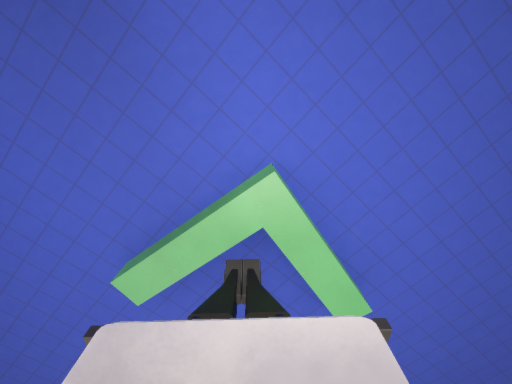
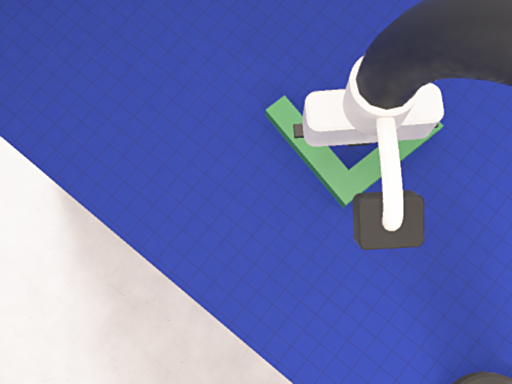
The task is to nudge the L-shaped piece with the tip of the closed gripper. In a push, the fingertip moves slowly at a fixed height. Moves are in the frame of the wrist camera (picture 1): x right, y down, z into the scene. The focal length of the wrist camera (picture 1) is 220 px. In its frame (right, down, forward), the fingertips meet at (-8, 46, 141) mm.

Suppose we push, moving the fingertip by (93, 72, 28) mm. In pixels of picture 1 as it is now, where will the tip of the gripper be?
(367, 345)

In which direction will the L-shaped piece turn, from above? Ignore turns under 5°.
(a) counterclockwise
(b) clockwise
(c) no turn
c
